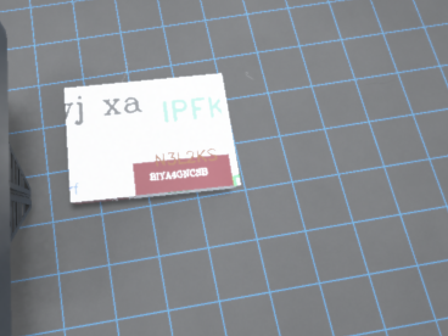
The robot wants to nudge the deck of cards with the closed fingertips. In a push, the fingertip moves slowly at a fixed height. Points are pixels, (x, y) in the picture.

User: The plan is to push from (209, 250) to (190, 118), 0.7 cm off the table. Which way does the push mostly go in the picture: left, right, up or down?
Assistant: up

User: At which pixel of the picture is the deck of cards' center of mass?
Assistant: (149, 138)

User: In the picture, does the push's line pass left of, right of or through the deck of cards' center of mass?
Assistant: Right of it

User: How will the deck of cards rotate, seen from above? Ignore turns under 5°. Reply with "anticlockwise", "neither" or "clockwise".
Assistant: anticlockwise
